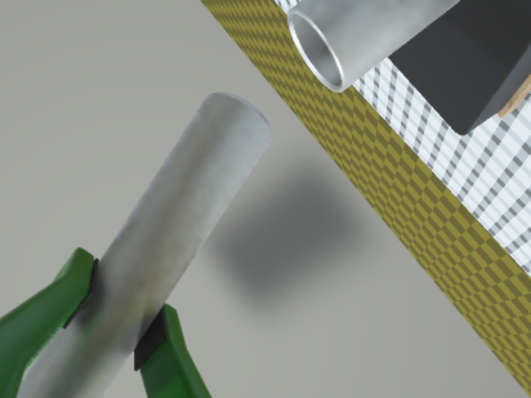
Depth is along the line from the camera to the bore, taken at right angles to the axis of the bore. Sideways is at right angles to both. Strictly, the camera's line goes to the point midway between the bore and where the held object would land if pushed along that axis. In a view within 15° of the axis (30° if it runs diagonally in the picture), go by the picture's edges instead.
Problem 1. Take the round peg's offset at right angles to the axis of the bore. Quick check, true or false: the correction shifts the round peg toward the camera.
False
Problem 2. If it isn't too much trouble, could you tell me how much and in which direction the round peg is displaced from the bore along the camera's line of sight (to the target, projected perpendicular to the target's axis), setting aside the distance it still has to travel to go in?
3.5 mm toward the camera
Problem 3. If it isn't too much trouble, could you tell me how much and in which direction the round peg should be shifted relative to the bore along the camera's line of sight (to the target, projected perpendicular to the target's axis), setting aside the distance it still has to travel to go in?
3.5 mm away from the camera
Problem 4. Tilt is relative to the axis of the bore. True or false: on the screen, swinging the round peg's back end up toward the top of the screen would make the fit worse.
False
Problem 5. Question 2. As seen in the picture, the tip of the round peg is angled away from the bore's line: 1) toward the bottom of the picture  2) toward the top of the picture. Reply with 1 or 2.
2
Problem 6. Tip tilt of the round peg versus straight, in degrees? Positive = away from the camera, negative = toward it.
+17°
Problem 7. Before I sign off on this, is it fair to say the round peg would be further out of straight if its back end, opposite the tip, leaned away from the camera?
No
